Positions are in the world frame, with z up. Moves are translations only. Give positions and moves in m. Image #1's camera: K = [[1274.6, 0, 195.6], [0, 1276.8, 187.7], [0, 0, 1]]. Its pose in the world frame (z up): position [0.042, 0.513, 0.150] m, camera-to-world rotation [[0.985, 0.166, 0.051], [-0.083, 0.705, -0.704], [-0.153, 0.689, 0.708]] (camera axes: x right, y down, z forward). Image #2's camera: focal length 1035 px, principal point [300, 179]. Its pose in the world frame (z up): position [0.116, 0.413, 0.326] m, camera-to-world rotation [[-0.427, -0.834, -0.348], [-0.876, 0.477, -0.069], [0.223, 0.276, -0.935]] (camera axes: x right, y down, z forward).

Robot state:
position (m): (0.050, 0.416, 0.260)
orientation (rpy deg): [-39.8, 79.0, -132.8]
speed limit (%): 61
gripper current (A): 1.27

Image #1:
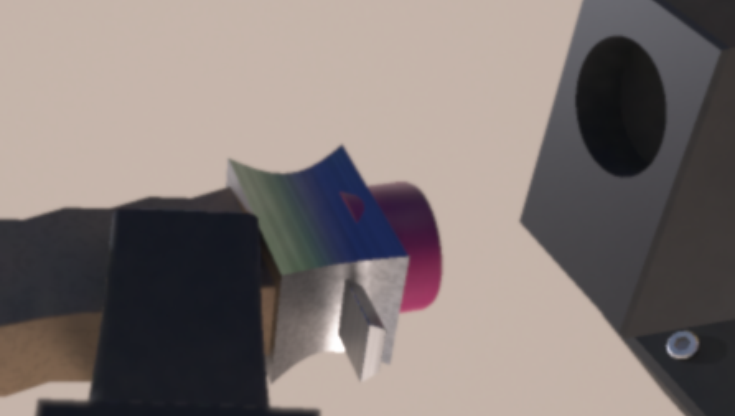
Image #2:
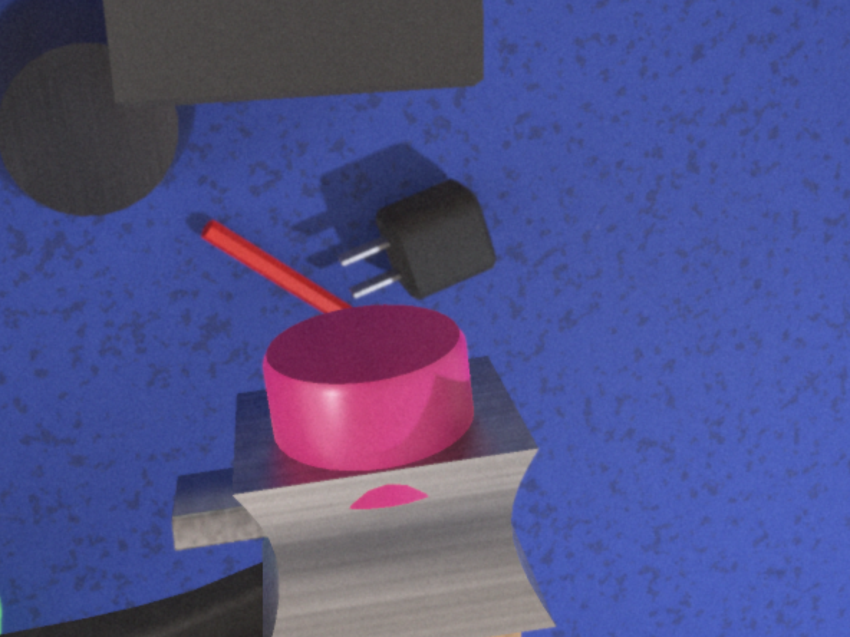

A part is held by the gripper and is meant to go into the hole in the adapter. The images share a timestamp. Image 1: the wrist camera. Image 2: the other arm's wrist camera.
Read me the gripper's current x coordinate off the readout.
0.050 m

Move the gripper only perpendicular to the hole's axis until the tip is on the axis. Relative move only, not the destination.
(0.000, -0.001, -0.019)
